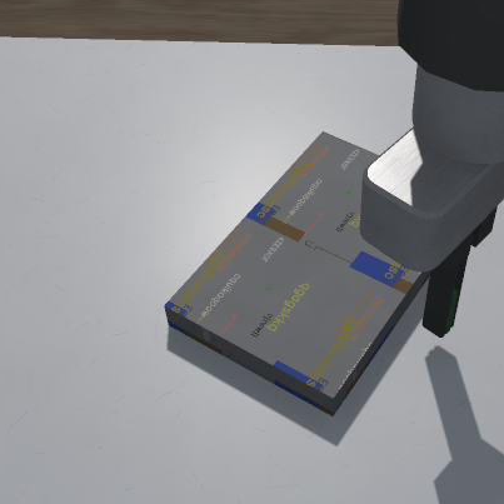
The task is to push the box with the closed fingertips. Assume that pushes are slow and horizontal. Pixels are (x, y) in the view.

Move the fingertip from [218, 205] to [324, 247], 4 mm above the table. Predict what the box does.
It slides, and turns clockwise by about 10° (seen from above).
